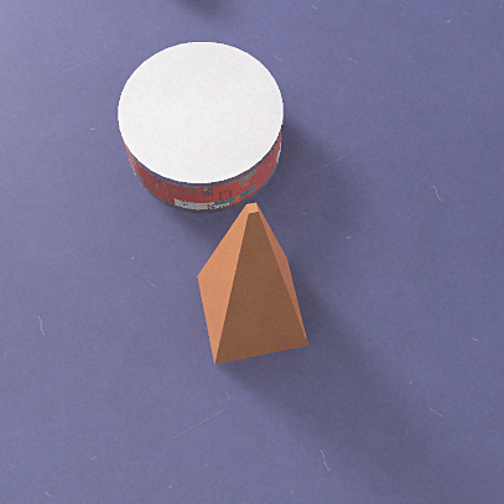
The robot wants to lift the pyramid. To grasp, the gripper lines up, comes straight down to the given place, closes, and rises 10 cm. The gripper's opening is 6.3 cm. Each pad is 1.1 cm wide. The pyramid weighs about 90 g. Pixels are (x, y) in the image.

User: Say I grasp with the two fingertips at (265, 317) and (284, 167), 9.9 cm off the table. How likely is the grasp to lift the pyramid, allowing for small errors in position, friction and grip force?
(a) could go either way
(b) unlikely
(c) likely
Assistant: a
